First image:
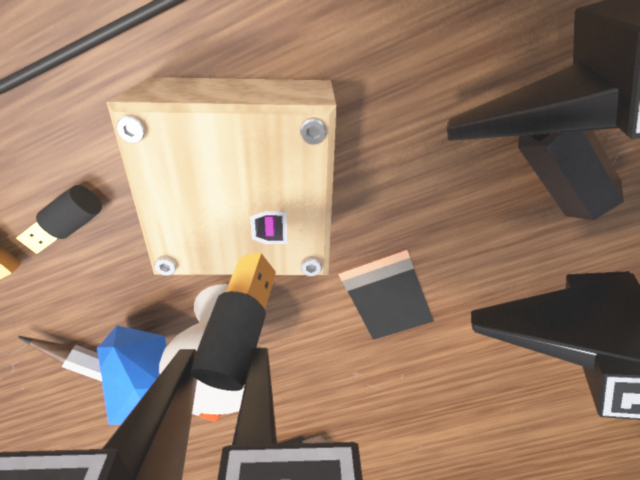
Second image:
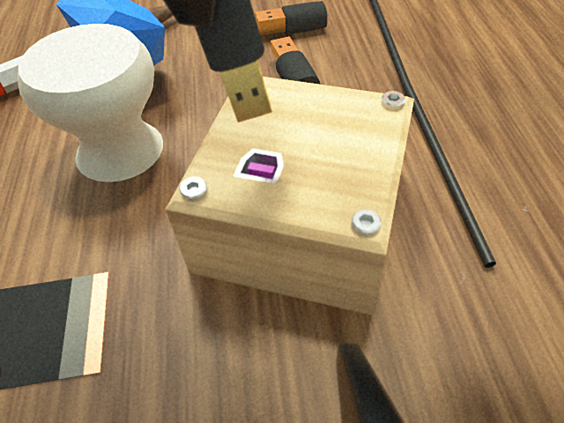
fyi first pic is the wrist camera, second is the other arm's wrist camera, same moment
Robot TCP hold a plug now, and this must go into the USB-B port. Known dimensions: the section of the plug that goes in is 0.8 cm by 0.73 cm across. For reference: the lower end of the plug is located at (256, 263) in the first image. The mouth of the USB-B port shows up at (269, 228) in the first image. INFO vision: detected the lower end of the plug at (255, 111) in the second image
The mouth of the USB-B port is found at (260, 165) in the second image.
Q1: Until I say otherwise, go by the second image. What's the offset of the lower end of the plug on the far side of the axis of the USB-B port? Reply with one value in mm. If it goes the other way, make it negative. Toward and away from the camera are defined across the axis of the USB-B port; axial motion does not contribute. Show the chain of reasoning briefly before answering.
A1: The second image: leading end at (255, 111), USB-B port at (260, 165)
The first image: leading end at (256, 263), USB-B port at (269, 228)
Let g be the gap along the axis, d the offset away from the second image's camera, and s the offset to the right in the second image
s ≈ 0.0 mm
In the second image it looks 12.1 mm out along the axis: 0.7 g + 0.71 d = 12.1
In the first image it looks -1.6 mm across the axis (right is positive): -0.84 d - 0.54 s = -1.6
Solving: g = 15.4 mm, d = 1.9 mm
Final answer: 1.9
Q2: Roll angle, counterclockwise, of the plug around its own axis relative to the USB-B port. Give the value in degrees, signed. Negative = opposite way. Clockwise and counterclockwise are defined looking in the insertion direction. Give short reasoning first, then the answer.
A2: Across its leading end, its midline runs from (238, 116) to (272, 106)
Matched to the USB-B port, that would run from (239, 113) to (271, 109)
So it's rolled about 22° counterclockwise
Final answer: 22
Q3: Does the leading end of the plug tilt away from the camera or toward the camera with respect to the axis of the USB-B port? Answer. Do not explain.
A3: Toward
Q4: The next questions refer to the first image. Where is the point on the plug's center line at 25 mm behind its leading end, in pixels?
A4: (224, 358)
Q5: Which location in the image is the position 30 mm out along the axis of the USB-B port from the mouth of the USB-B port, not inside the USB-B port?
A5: (256, 301)
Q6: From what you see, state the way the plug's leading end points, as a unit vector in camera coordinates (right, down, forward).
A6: [0.17, -0.76, 0.62]
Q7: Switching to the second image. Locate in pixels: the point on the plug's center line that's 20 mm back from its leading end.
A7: (225, 22)
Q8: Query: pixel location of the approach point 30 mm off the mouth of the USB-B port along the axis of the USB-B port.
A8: (249, 59)
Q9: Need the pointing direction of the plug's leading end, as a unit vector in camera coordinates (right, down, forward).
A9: [0.27, 0.78, 0.57]
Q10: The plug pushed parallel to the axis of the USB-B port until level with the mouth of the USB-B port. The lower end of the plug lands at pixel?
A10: (260, 159)
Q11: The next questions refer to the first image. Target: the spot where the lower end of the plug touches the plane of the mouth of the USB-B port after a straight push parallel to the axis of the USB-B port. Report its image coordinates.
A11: (262, 230)
